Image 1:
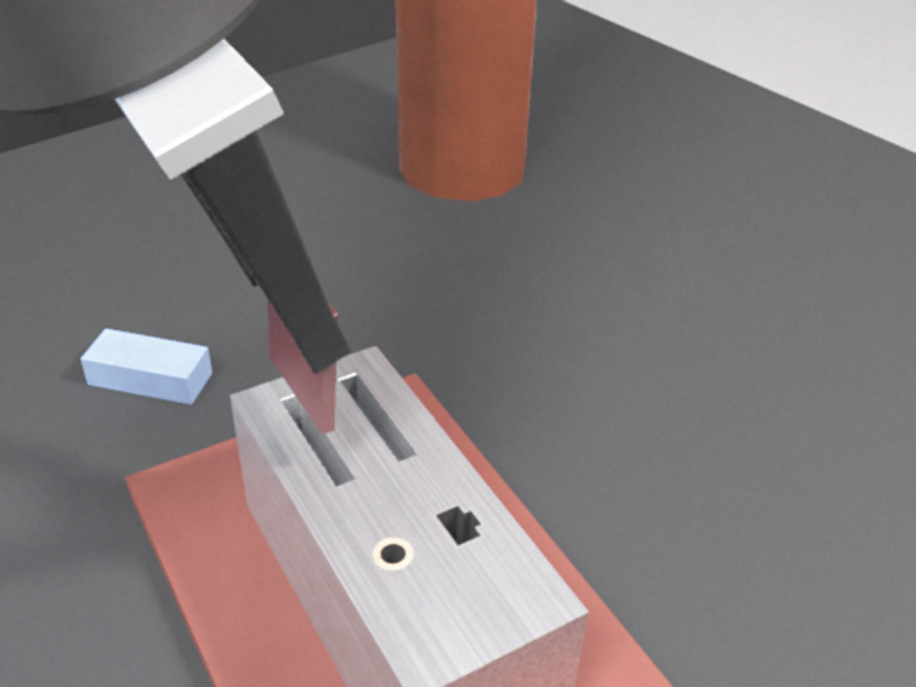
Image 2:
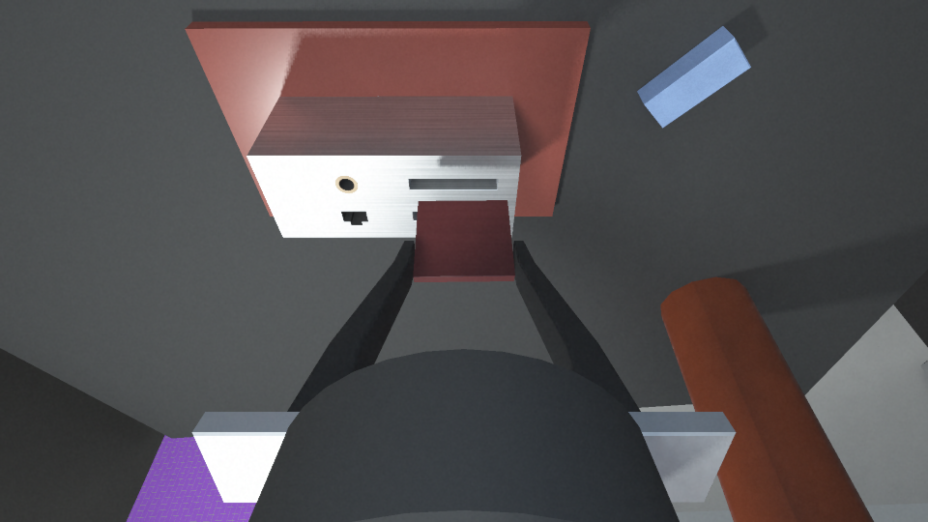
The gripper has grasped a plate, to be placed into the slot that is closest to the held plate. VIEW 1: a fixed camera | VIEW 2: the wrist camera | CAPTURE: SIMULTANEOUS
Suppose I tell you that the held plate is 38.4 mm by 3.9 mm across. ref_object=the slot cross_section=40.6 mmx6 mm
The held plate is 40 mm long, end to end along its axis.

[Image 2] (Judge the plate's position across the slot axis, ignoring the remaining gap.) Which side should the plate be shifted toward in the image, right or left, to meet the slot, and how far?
Left, 4.4 mm
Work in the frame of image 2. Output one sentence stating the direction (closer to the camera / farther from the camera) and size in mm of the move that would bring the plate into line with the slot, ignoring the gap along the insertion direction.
Move it 2.2 mm farther from the camera.
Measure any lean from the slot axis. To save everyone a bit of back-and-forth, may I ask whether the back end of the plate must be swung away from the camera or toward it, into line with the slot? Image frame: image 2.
Toward
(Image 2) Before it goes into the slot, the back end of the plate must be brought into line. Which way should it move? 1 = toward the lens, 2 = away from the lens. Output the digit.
1
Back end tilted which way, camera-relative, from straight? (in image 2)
Away from the camera.
